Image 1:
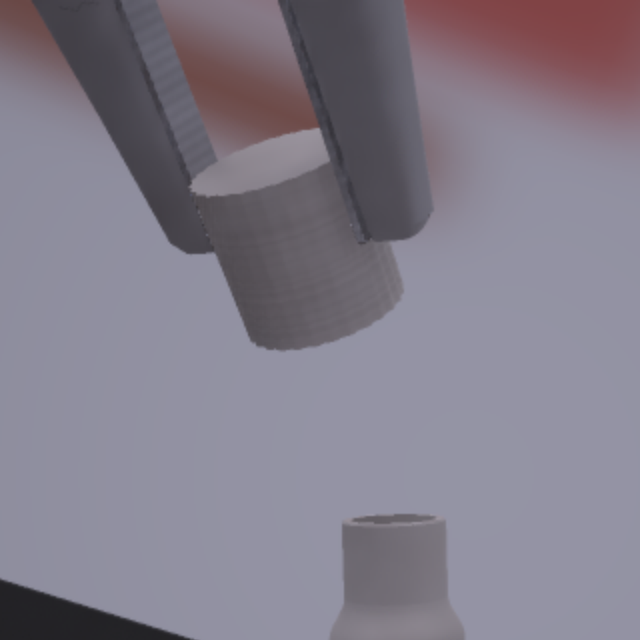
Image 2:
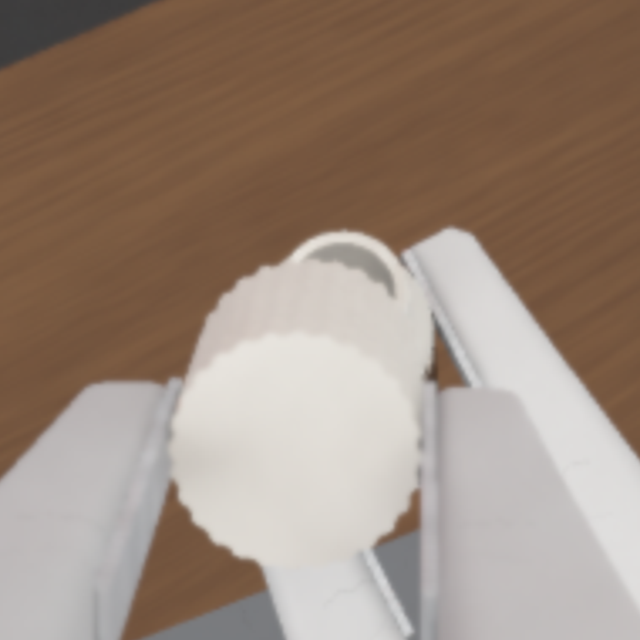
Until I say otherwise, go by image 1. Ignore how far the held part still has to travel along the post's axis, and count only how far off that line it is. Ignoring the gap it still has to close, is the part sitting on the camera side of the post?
Yes

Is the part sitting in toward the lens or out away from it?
in

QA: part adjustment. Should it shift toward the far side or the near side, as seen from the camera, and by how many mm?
Far side, 10 mm

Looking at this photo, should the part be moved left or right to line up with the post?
It should be moved right.

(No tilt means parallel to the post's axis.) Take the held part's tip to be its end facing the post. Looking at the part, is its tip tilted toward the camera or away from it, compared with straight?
away

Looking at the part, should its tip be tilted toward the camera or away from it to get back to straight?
toward

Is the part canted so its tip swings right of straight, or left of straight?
Right

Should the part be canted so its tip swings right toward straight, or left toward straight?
Left
